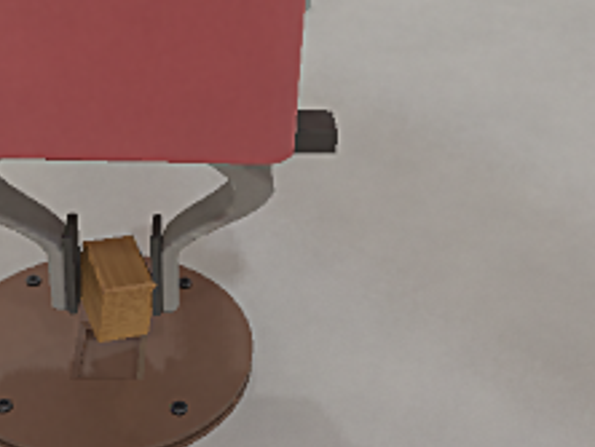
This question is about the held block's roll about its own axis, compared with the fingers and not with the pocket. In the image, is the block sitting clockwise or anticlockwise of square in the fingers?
anticlockwise
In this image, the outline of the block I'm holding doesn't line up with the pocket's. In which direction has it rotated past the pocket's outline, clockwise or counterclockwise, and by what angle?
Counterclockwise, 23°.
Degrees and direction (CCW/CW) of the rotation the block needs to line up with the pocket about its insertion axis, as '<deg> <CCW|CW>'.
23 CW
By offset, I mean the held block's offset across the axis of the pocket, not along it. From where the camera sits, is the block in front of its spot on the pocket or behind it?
behind
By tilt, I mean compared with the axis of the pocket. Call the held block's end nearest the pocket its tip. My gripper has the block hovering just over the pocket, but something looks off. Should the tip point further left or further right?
Further right.
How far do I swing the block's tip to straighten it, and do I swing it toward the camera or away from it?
10°, toward the camera
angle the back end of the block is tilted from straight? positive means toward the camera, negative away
+10°
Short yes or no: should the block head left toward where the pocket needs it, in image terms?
Yes
